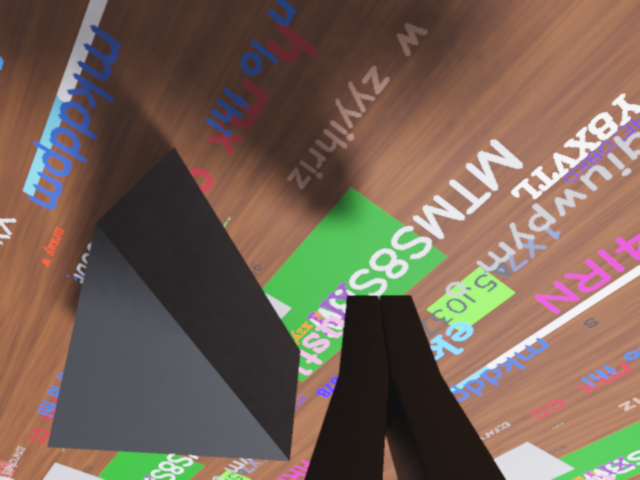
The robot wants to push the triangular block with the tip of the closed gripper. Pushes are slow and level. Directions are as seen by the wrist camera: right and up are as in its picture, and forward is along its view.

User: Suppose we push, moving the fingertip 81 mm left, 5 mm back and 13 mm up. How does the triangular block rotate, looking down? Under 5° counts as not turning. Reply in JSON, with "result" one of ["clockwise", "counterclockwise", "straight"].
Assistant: {"result": "counterclockwise"}
